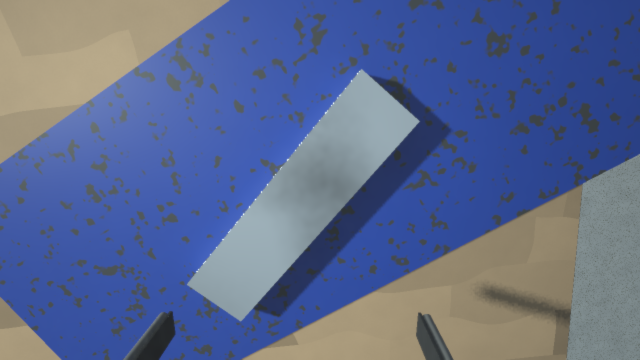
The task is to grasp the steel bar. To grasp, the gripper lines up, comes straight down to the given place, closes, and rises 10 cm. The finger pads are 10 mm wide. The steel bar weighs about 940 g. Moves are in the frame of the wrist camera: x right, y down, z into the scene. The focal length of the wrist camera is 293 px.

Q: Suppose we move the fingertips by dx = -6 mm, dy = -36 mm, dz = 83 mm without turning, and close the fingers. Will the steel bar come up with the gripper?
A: No.

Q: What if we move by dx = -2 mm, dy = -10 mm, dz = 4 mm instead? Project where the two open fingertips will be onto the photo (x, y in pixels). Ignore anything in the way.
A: [173, 291] and [407, 292]

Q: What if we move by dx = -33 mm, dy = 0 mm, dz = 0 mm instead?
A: [84, 322] and [325, 323]

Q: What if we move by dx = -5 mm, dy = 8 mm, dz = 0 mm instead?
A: [161, 345] and [403, 346]

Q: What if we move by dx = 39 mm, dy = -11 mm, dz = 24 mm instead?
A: [287, 272] and [485, 273]

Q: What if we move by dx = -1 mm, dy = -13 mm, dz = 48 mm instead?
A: [217, 253] and [385, 254]

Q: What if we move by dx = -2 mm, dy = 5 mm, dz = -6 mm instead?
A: [161, 344] and [417, 346]
